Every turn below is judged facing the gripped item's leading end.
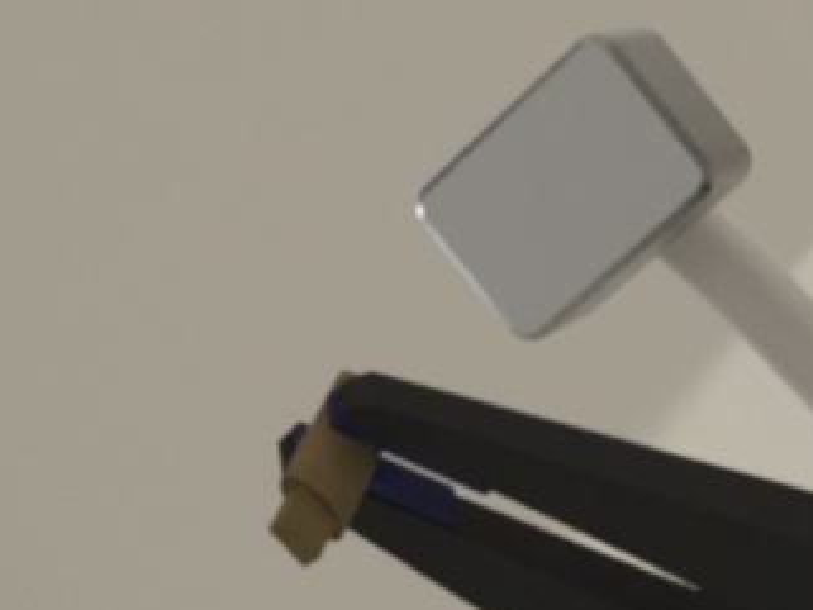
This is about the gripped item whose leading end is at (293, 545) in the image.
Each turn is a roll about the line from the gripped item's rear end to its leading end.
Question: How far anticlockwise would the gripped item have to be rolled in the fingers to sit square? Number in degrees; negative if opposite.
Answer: 9
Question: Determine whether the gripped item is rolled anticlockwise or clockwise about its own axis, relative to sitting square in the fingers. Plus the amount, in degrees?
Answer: 9° clockwise
